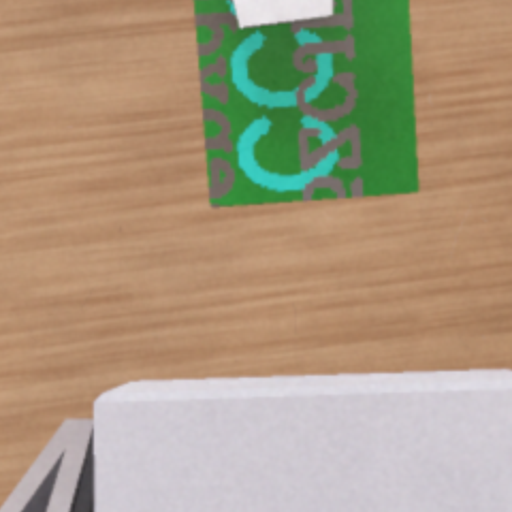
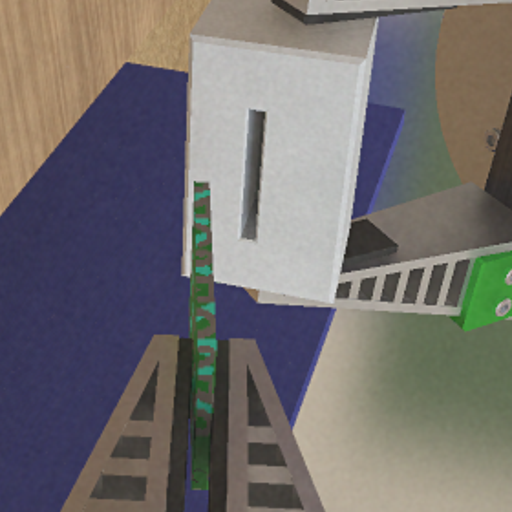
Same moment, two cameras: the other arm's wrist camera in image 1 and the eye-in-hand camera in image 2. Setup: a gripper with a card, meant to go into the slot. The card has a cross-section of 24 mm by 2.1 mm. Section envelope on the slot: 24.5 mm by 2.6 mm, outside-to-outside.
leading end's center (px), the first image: x=314, y=199
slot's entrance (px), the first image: x=322, y=379
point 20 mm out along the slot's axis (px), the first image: x=316, y=198
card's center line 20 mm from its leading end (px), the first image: x=303, y=24
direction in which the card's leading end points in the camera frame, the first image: [0.06, 0.99, 0.15]
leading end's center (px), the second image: x=198, y=248
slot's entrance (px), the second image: x=251, y=178
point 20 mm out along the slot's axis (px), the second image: x=223, y=251
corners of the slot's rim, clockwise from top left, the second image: x=248, y=110, x=264, y=112, x=254, y=241, x=239, y=239
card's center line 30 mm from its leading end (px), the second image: x=202, y=411
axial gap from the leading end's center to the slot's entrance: 20 mm
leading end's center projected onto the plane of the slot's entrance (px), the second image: x=230, y=175
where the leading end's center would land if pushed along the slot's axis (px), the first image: x=320, y=378
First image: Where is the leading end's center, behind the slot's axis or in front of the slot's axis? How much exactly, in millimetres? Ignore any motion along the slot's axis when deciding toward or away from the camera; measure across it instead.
behind, 4 mm
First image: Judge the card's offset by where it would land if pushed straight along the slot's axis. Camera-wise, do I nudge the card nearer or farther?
nearer
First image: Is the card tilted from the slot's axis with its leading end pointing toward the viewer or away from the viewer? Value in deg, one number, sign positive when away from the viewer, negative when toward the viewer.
15
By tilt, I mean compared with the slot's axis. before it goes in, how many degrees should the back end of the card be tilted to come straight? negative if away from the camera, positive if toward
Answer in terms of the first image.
-15°
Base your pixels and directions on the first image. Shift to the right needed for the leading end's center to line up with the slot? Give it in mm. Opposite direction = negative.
0
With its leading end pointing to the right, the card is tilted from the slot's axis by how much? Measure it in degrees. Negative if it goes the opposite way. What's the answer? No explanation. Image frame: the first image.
2
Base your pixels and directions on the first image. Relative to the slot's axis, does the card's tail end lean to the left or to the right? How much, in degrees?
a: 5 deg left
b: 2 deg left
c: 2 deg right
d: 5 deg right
b
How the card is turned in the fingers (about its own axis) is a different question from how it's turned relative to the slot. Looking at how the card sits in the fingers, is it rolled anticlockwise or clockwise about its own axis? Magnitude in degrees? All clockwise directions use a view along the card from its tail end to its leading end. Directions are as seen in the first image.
0 deg
